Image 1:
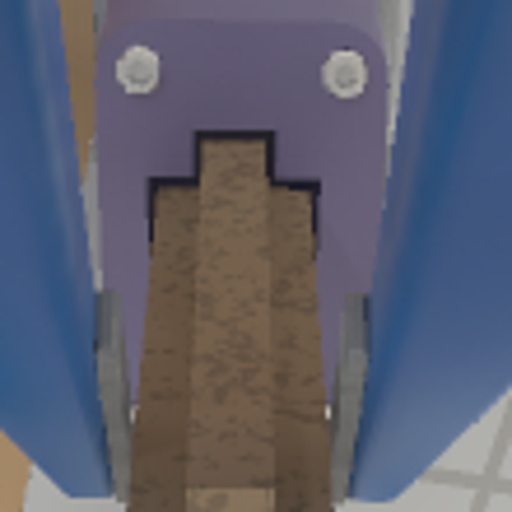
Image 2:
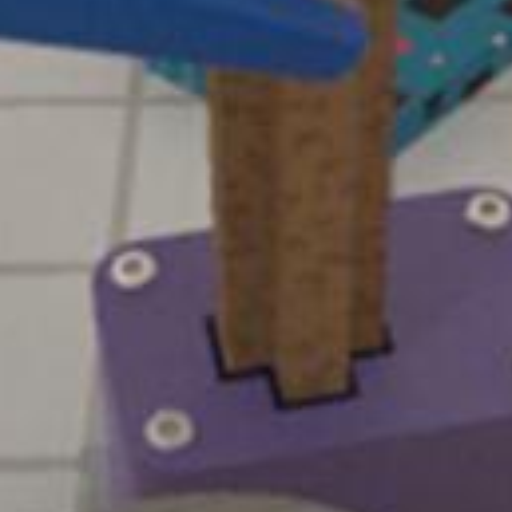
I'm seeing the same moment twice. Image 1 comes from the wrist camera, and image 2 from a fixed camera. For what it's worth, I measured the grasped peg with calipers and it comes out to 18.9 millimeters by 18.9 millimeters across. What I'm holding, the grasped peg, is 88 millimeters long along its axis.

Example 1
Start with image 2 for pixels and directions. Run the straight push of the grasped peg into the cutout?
Yes. It's lined up and straight, so push it straight in.

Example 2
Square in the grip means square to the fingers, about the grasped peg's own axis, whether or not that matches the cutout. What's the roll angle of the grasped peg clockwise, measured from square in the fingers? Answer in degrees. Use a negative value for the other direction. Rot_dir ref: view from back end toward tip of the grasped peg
0
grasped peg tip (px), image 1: (233, 219)
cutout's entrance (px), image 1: (233, 219)
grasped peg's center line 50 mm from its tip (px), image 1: (231, 397)
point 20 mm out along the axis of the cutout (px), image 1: (232, 282)
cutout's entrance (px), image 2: (299, 334)
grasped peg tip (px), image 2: (299, 334)
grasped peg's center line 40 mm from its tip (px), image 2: (299, 110)
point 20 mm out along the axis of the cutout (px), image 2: (299, 229)
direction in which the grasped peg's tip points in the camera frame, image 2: [-0.03, 0.62, 0.78]
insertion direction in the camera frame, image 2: [-0.03, 0.62, 0.78]
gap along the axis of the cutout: 0.1 mm
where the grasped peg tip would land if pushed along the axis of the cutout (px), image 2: (299, 334)
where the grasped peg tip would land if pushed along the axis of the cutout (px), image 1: (233, 219)

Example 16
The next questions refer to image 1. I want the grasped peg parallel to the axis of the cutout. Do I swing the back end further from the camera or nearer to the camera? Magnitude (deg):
0 degrees
